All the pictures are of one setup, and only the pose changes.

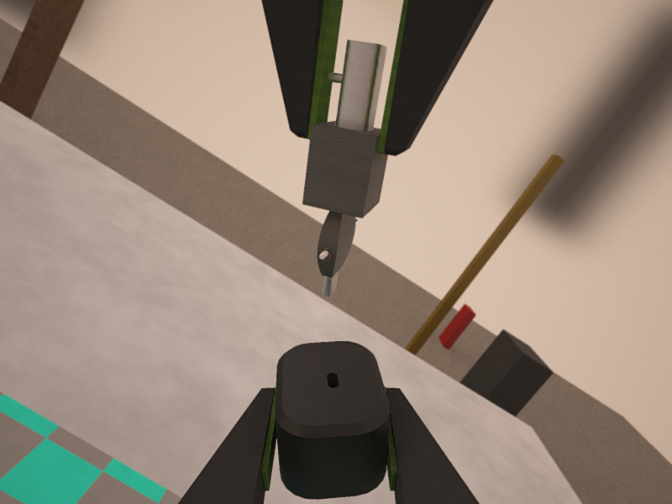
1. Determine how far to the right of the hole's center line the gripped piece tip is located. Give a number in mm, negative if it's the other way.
-0.5
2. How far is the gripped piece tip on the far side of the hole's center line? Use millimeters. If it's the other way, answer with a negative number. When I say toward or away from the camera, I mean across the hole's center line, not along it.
1.8
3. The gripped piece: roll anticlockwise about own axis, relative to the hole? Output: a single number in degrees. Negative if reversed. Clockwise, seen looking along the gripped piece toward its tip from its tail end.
-24
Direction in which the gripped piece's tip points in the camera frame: [-0.14, 0.92, 0.37]

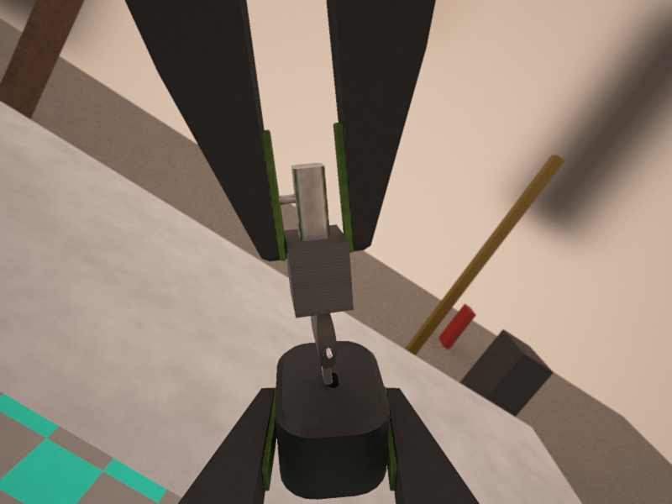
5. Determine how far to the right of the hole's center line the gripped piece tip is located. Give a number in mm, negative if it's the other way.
-1.2
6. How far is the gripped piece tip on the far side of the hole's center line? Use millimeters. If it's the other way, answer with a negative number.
-0.1
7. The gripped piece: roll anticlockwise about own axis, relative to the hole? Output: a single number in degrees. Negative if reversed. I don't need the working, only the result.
5
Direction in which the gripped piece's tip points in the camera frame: [0.07, 0.95, 0.31]

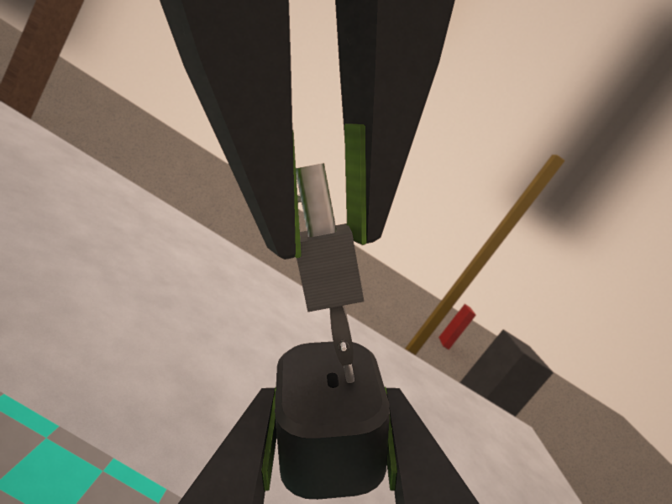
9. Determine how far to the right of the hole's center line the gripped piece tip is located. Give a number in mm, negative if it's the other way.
4.1
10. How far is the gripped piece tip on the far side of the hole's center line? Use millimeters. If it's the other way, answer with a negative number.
-0.1
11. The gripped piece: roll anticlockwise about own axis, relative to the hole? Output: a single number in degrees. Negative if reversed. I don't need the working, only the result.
-2
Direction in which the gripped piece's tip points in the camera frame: [0.18, 0.96, 0.20]

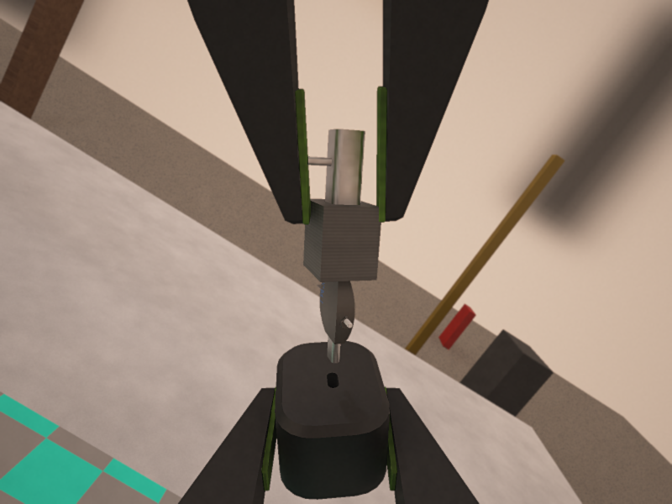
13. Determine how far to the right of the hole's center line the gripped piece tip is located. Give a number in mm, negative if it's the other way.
0.2
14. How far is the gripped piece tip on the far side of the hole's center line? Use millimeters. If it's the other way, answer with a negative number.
-1.7
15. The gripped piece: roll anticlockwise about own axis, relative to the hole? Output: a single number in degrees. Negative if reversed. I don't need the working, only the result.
12
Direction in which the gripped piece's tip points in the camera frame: [-0.06, 0.98, 0.21]

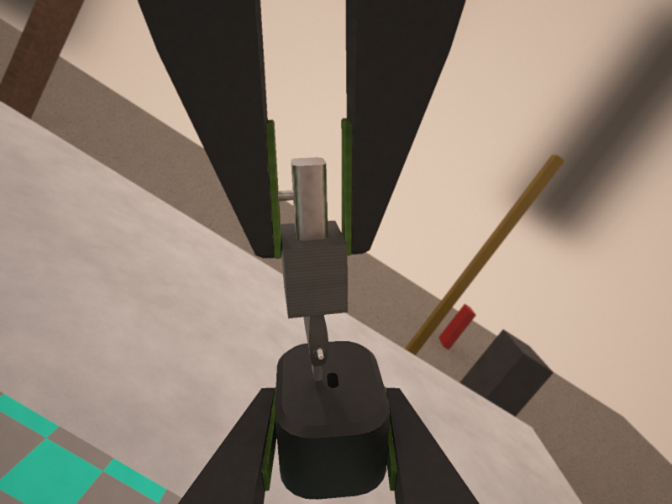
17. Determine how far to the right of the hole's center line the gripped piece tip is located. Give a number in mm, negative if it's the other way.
-3.6
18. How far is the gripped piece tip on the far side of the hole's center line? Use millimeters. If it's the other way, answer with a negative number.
-0.2
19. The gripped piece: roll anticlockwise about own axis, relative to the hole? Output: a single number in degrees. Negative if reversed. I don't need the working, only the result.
4
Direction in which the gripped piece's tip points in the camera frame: [0.02, 0.92, 0.40]

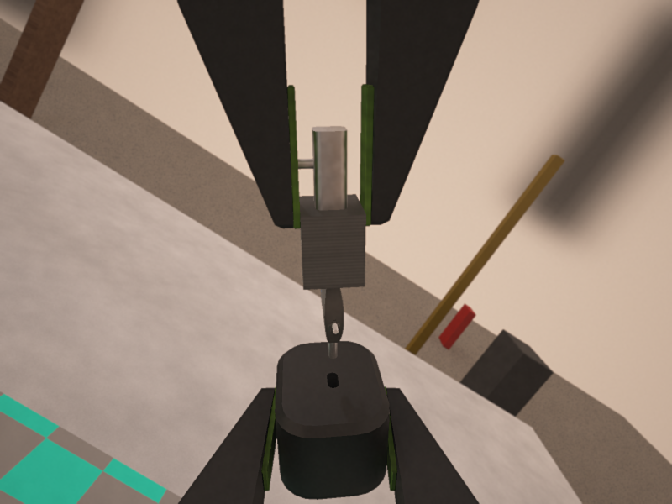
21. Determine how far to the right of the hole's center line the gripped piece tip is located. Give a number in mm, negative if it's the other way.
0.0
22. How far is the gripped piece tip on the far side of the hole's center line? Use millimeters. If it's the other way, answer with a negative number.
0.0
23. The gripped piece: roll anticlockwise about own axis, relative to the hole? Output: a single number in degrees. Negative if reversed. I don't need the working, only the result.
0
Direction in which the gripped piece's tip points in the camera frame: [0.01, 0.92, 0.39]

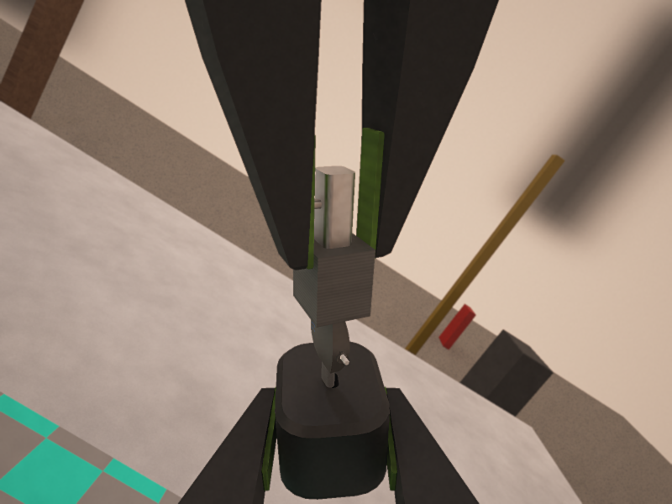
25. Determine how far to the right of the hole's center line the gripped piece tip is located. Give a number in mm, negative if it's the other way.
-1.2
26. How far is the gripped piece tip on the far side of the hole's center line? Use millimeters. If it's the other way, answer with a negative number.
-0.7
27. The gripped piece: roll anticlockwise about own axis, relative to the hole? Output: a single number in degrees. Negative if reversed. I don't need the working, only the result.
19
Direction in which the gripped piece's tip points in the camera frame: [-0.04, 0.92, 0.39]

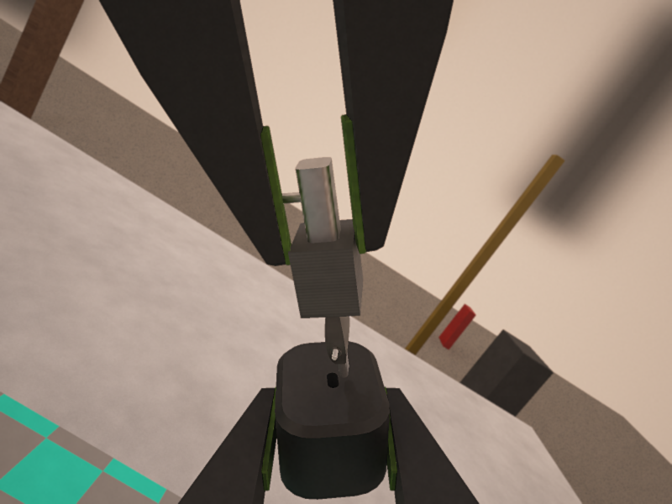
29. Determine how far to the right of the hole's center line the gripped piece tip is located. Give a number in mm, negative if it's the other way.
2.8
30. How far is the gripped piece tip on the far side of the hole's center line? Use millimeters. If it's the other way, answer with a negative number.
0.3
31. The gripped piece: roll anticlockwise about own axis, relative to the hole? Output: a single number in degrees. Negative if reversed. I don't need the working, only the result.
-11
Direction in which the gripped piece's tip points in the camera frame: [0.12, 0.89, 0.44]
